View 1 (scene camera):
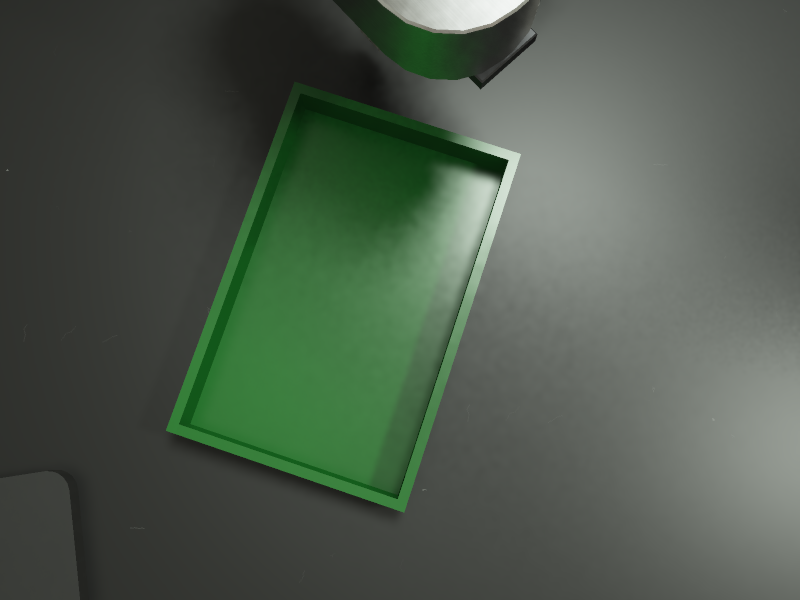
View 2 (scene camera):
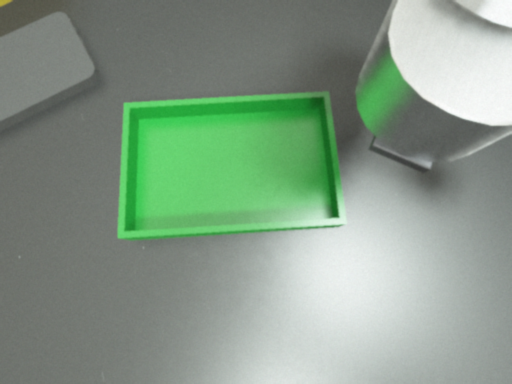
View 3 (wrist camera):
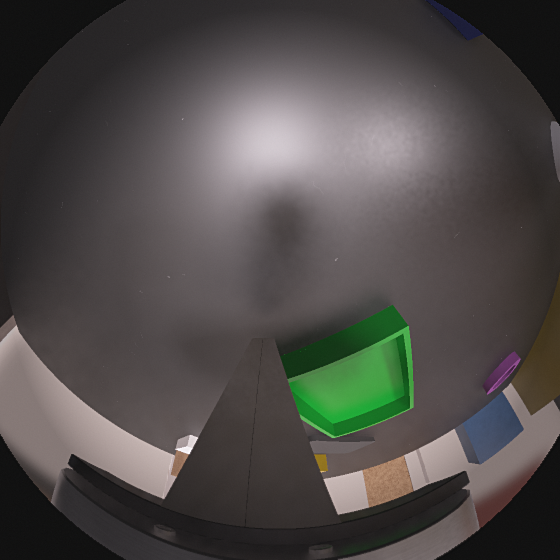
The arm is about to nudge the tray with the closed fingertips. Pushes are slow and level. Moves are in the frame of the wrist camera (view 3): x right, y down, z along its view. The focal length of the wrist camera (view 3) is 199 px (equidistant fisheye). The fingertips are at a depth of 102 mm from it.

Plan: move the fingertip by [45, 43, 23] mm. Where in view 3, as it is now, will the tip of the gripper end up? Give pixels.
[331, 386]

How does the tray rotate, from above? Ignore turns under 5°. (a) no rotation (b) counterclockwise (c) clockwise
a

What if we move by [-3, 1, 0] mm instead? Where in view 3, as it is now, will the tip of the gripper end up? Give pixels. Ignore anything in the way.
[257, 341]

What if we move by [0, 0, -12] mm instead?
[261, 348]

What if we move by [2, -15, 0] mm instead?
[267, 314]
